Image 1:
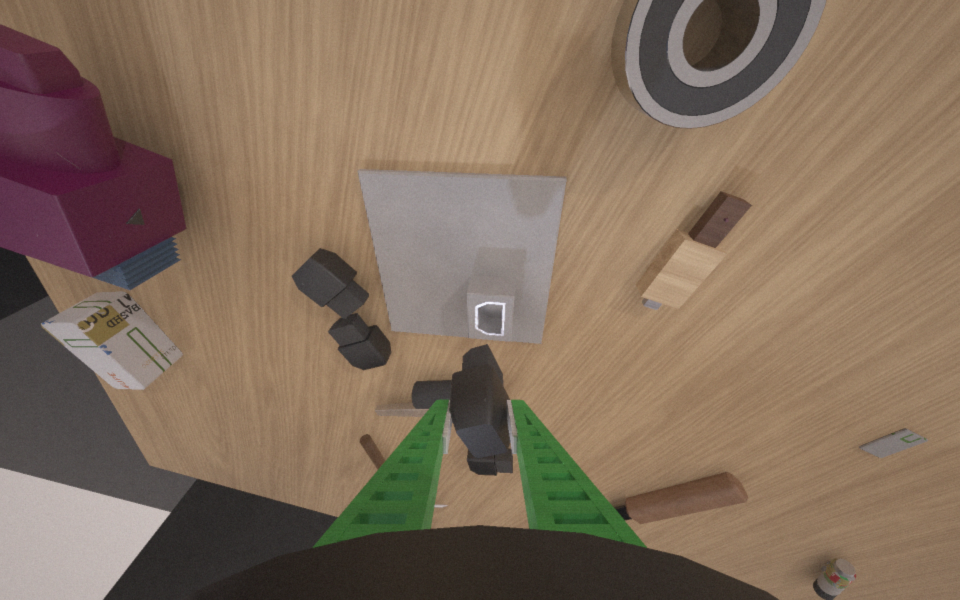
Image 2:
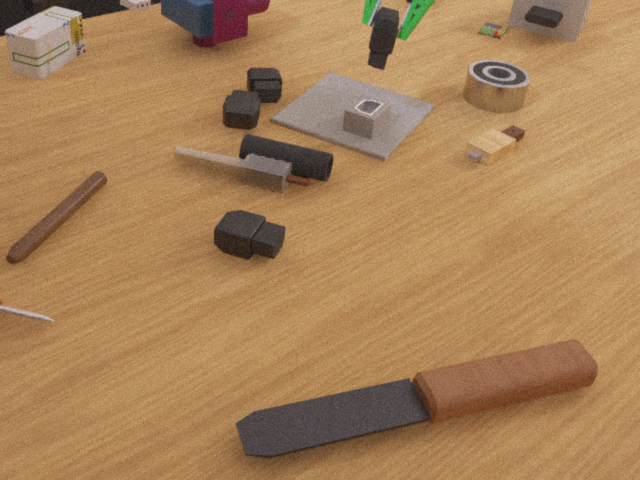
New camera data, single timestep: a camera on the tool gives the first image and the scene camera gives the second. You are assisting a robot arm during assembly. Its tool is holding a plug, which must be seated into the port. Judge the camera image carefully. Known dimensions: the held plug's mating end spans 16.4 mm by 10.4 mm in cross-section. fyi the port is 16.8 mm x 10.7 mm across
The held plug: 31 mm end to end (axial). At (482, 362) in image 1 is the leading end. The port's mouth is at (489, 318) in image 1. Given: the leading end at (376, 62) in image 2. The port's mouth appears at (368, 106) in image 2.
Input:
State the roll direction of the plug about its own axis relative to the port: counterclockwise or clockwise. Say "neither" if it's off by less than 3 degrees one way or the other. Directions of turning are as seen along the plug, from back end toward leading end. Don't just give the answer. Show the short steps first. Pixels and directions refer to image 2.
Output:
Across its leading end, its midline runs from (367, 60) to (384, 64)
Matched to the port, that would run from (368, 58) to (384, 65)
So it's rolled about 21° counterclockwise
Answer: counterclockwise

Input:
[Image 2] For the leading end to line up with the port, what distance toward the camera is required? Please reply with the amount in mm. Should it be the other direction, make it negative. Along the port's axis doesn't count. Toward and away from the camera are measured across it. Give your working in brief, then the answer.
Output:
Image 2: leading end at (376, 62), port at (368, 106)
Image 1: leading end at (482, 362), port at (489, 318)
Let g be the gap along the axis, d the offset away from image 2's camera, and s the offset to the right in image 2
s ≈ 1.0 mm
In image 2 it looks 26.4 mm out along the axis: 0.89 g + 0.46 d = 26.4
In image 1 it looks 15.9 mm out along the axis: 0.65 g - 0.68 d - 0.34 s = 15.9
Solving: g = 28.1 mm, d = 3.0 mm
Answer: 3.0

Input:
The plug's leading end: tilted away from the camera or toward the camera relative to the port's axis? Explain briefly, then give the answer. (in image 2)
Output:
If it were straight, the plug would be seen about 66° from end-on
It's seen about 64° from end-on
Its back end leans 66 - 64 = 2° toward the camera, so its leading end points away from the camera
Answer: away
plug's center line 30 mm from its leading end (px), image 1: (482, 439)
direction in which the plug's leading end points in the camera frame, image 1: [0.00, -0.60, 0.80]
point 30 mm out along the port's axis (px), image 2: (374, 61)
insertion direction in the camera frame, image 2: [-0.09, 0.79, 0.61]
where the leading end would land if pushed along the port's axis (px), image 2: (370, 104)
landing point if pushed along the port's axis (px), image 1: (489, 313)
